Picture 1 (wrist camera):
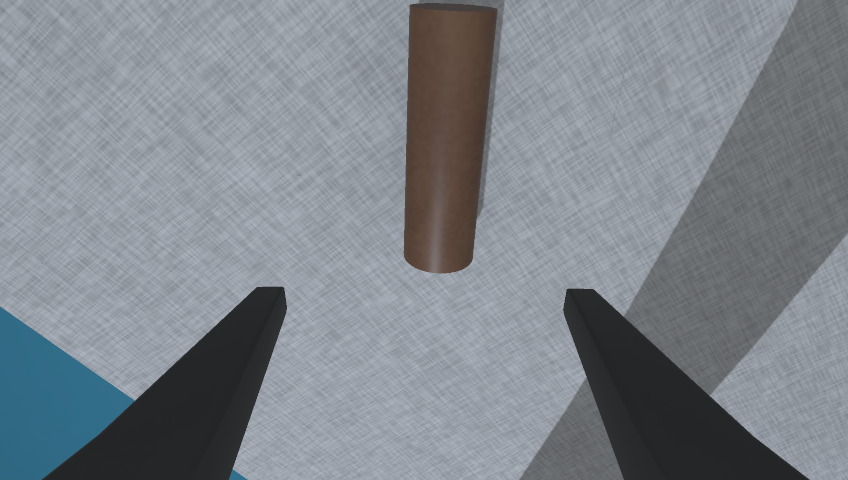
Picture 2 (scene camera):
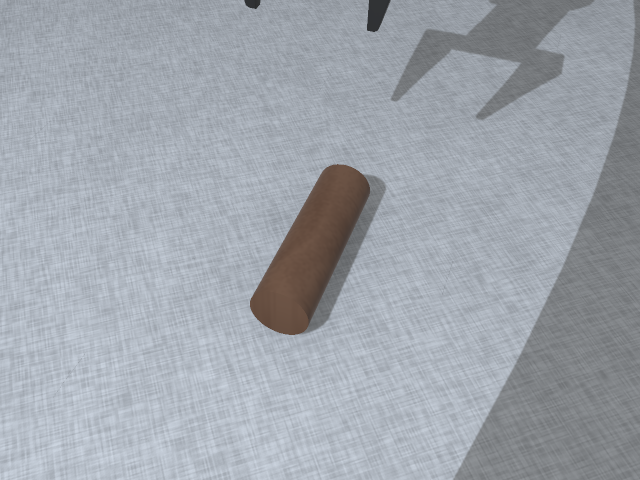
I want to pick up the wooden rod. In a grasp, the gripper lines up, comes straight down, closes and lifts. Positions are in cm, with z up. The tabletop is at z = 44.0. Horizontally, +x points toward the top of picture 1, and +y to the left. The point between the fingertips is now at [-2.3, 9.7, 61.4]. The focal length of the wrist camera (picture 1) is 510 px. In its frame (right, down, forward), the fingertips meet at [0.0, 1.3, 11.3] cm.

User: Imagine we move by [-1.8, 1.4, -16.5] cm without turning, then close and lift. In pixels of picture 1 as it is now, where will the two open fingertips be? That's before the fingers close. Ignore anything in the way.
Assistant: [337, 141] and [456, 142]

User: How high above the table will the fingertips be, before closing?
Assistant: 0.9 cm

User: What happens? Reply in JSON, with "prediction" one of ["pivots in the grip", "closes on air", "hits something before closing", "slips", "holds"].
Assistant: {"prediction": "hits something before closing"}
